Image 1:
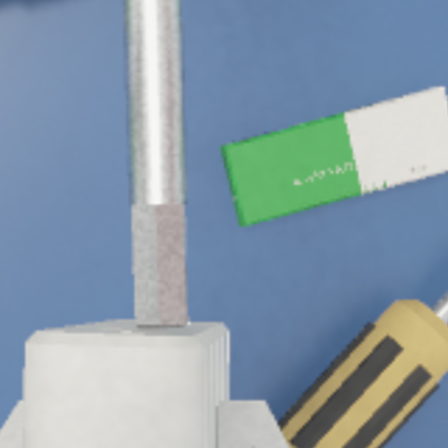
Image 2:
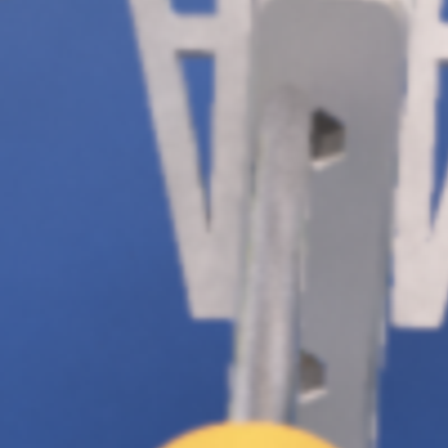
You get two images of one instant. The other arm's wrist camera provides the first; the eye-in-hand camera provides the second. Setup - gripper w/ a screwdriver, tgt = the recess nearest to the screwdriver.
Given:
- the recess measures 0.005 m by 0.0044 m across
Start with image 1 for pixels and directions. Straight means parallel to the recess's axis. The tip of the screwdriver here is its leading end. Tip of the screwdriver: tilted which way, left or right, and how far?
4° to the right
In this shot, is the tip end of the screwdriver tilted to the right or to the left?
It's tilted to the right.
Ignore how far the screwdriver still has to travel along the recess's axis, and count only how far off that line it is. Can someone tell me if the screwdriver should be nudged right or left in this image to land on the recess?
It should be nudged left.
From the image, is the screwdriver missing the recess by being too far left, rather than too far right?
No
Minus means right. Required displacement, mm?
2.8 mm
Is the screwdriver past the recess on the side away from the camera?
No
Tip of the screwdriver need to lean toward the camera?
Yes
